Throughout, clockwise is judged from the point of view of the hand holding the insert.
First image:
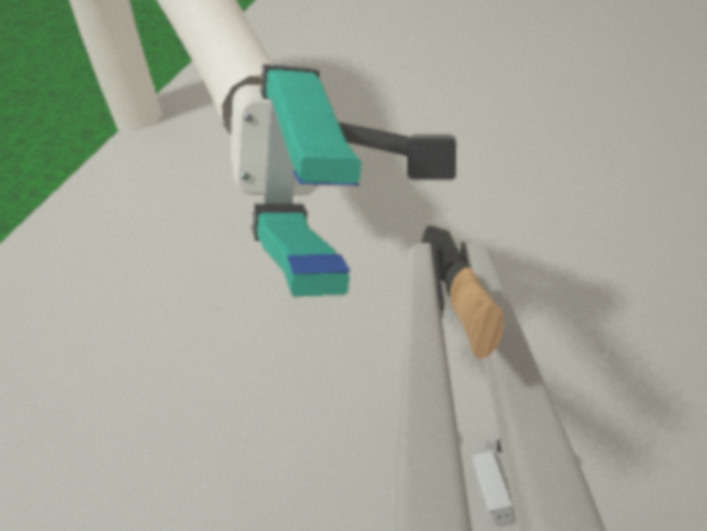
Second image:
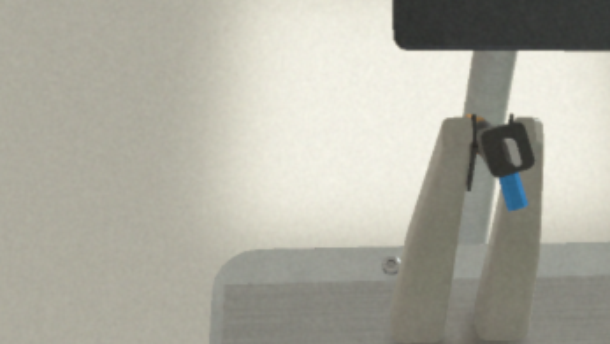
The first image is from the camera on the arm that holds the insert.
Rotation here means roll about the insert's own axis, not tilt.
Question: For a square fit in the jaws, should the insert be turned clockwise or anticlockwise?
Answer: anticlockwise
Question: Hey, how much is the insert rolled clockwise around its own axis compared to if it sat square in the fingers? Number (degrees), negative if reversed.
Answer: 17
